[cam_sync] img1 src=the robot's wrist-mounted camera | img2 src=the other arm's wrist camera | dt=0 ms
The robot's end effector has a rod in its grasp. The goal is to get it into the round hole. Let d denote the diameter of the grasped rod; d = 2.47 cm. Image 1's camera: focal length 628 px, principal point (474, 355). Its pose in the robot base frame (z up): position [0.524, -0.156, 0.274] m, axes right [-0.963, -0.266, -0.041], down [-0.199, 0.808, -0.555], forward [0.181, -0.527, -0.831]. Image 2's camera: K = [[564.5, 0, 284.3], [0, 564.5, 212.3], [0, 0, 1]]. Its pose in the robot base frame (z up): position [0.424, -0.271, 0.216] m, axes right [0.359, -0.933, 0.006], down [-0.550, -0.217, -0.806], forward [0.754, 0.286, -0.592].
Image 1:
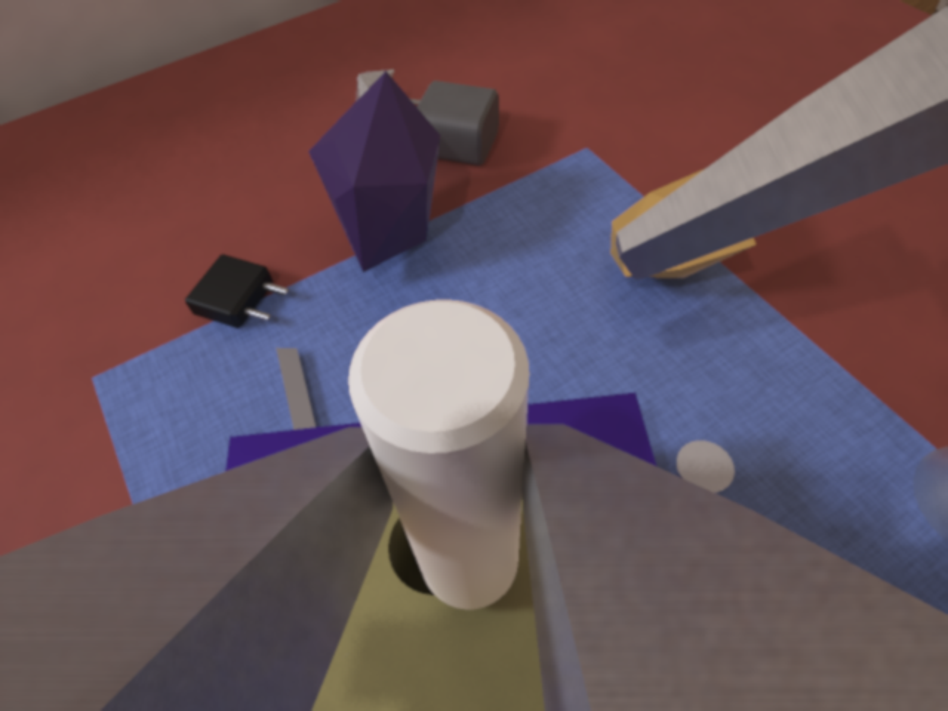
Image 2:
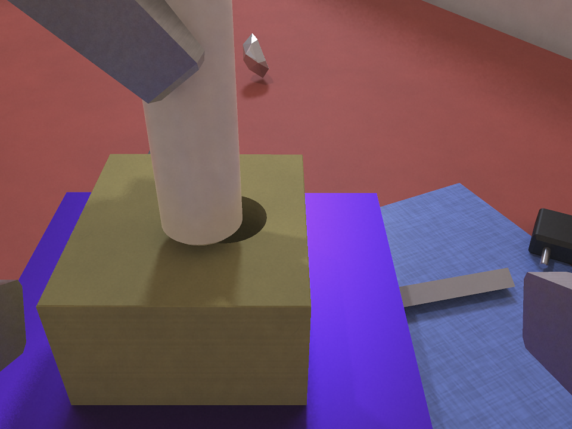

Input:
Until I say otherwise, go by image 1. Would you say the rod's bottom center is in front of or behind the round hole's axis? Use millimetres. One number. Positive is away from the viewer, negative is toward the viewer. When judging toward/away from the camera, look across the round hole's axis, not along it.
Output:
-7.6

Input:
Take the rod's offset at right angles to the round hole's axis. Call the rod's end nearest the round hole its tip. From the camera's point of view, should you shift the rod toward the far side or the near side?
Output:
The far side

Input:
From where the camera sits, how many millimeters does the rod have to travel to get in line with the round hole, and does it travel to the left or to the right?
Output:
7.5 mm, to the left

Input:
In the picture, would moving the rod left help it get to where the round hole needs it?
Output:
Yes

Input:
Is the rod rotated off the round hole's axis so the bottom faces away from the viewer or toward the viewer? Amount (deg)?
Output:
0.0°
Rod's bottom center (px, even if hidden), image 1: (470, 560)
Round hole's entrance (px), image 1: (436, 544)
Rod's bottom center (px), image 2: (202, 224)
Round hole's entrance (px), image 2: (226, 217)
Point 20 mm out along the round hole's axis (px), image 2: (222, 165)
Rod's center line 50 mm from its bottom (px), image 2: (187, 69)
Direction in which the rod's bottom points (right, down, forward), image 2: [-0.01, 0.81, 0.59]
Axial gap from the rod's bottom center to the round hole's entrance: 3.9 mm
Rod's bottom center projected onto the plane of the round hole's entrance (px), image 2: (203, 234)
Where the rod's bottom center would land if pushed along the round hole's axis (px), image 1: (470, 564)
